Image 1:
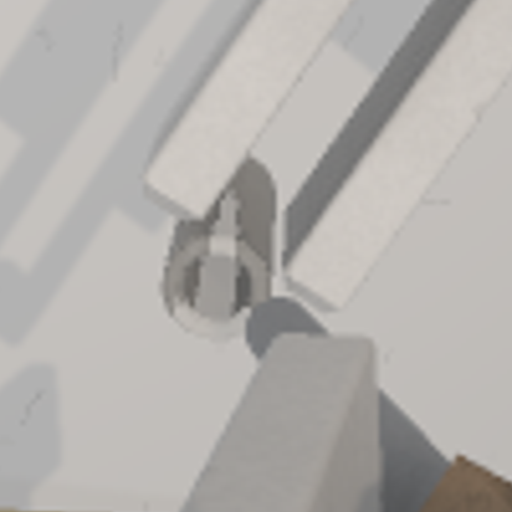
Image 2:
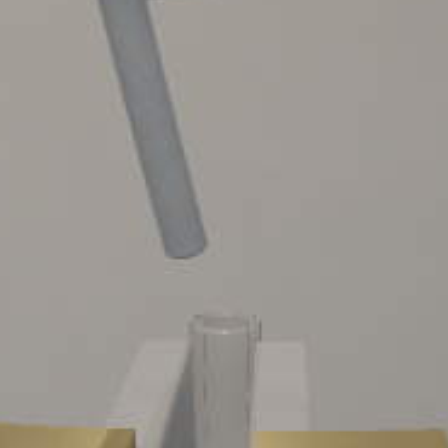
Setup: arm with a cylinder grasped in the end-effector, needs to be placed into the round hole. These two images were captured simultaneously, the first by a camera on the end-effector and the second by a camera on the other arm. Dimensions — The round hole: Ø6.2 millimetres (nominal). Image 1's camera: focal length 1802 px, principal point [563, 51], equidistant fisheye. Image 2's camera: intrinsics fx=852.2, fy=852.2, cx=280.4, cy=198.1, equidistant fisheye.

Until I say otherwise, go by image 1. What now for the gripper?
Tilt the cylinder's tail end 15.1° left and 2.3° away from the camera, pivoting on its tip. Shift the cylinder 5.5 mm left. Then slide it straight in.
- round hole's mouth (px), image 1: [216, 289]
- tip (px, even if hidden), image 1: [277, 328]
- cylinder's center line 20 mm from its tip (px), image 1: [345, 408]
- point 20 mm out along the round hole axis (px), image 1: [206, 365]
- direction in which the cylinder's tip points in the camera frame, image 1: [-0.40, -0.15, 0.90]
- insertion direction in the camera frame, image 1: [-0.14, -0.17, 0.97]
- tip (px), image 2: [187, 251]
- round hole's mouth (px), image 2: [225, 320]
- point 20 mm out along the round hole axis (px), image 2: [223, 175]
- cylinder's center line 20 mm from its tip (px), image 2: [148, 106]
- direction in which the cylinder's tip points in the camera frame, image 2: [0.21, 0.93, 0.31]
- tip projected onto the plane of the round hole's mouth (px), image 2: [189, 326]
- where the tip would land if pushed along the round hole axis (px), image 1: [278, 291]
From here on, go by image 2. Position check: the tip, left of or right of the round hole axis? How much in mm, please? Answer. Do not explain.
4.9 mm left
